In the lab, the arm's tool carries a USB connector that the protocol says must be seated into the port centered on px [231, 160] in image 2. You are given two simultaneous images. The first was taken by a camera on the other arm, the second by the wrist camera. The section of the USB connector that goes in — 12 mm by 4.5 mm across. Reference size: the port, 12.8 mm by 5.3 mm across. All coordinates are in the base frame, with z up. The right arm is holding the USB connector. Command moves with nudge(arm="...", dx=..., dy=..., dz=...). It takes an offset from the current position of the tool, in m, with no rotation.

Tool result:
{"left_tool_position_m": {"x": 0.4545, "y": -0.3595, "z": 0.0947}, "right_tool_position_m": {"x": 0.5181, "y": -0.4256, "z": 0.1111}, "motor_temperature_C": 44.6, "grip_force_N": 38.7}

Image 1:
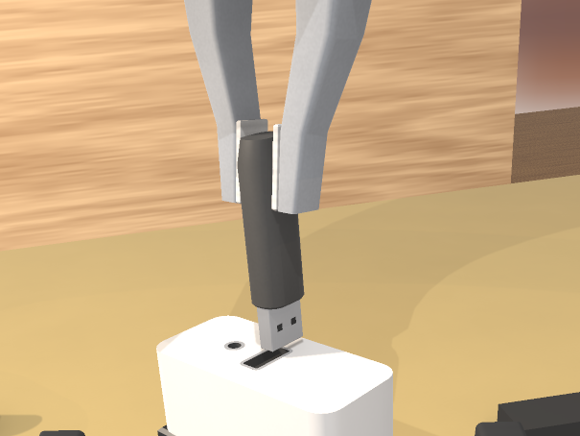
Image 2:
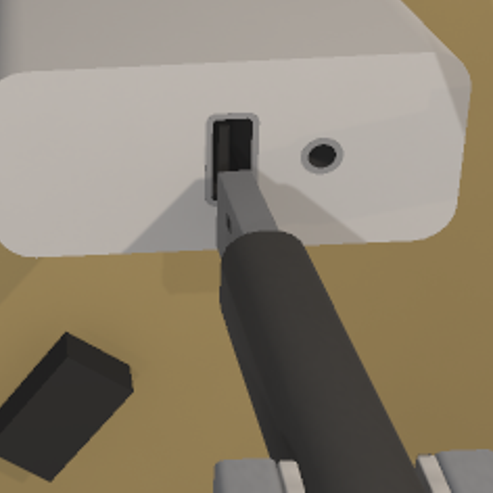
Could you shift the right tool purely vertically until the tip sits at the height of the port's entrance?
nudge(arm="right", dx=0.0000, dy=0.0000, dz=-0.0020)
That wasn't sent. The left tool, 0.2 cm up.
nudge(arm="left", dx=0.0000, dy=0.0000, dz=0.0020)
